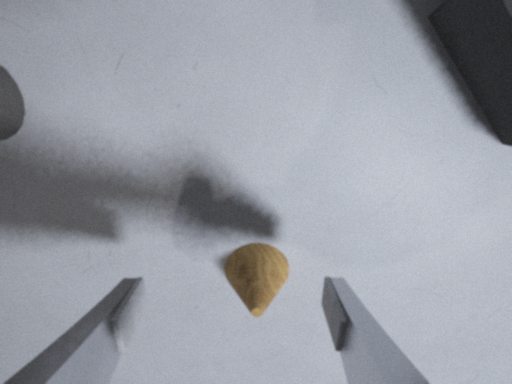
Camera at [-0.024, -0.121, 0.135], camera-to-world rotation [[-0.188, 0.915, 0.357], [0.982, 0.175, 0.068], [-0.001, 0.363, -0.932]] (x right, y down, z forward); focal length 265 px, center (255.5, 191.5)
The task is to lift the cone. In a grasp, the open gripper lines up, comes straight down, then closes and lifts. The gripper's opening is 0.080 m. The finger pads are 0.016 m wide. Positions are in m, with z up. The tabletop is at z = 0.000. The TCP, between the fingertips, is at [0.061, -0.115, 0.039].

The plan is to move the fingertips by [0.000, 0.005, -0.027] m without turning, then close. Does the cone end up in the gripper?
No
